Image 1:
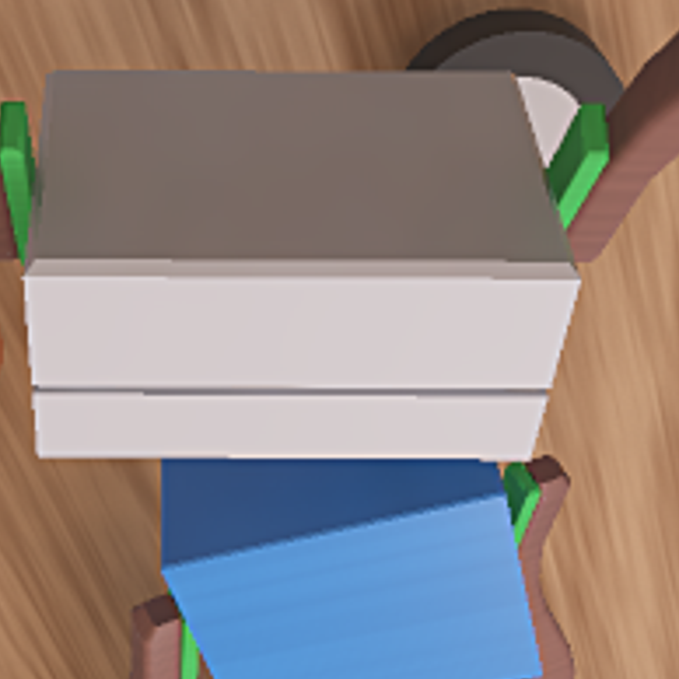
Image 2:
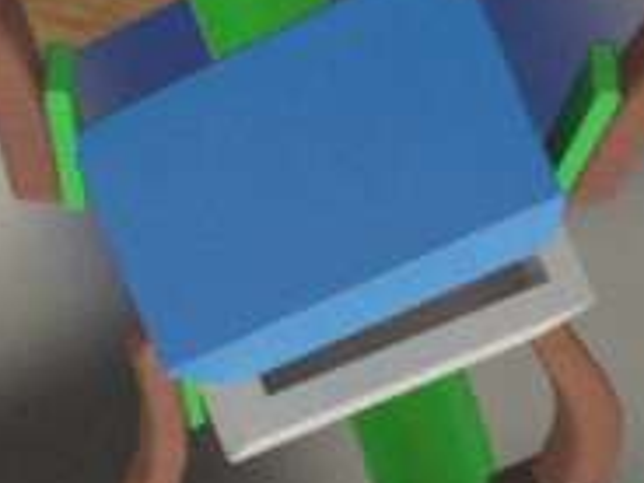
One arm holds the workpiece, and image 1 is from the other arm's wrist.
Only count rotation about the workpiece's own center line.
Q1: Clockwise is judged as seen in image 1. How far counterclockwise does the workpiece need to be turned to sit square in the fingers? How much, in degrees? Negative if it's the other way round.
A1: 23
